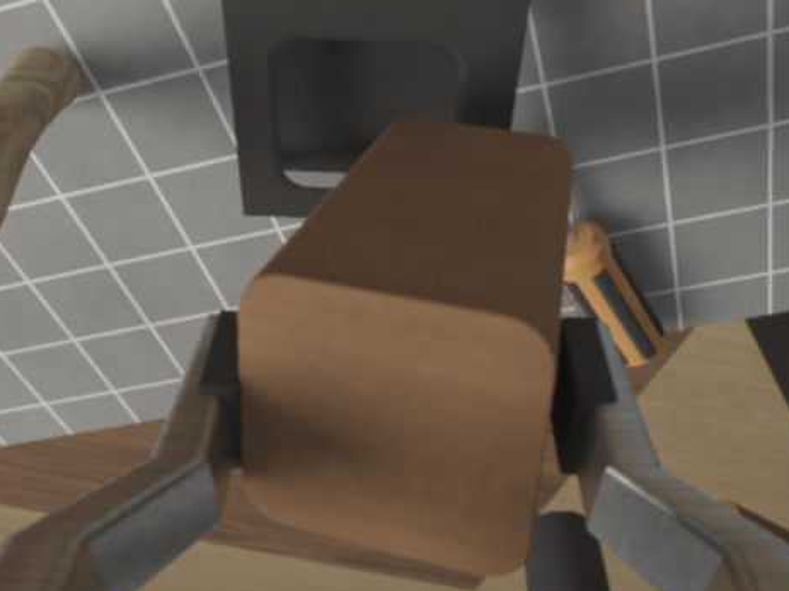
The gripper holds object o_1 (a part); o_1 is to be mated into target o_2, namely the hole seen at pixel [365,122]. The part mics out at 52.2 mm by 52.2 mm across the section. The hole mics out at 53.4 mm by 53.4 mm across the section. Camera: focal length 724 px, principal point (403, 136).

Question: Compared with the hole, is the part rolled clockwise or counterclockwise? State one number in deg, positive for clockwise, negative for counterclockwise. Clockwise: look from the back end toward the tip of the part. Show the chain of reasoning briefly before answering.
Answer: Across its tip, its midline runs from (379, 200) to (564, 229)
Matched to the hole, that would run from (379, 198) to (564, 231)
So it's rolled about 1° counterclockwise
Answer: -1
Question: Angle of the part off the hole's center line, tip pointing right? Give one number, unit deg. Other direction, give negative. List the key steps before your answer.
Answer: Tip at (469, 214)
50 mm back along its center line: (432, 309)
If it were straight, that would be at (484, 360)
The difference has a component of 53.0 px left
At about 4.58 px/mm, that's 53.0 / 4.58 = 11.6 mm
Its back end leans asin(11.6 / 50) = 13° that way, so its tip points right
Answer: 13
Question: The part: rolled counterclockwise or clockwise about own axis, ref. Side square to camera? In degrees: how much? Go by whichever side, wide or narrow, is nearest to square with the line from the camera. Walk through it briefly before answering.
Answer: Across its tip, its midline runs from (379, 200) to (564, 229)
Square to the camera, that would run from (383, 179) to (558, 250)
So it's rolled about 15° counterclockwise
Answer: 15° counterclockwise
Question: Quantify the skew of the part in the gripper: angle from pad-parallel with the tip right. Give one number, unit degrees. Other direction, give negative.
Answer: 14
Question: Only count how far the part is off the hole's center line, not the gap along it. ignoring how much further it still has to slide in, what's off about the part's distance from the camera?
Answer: it's too far
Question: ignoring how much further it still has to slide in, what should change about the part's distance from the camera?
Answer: make it closer
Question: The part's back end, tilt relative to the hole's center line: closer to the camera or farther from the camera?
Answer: closer
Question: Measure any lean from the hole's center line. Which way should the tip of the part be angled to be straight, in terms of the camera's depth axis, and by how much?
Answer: Toward the camera, 15°
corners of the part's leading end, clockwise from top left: (383, 113), (577, 138), (553, 312), (376, 280)
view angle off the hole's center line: 33°
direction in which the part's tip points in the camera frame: [0.24, -0.31, 0.92]
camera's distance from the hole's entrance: 21.8 cm
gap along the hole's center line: 27.6 mm
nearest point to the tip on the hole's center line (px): (360, 177)
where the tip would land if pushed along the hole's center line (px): (464, 157)
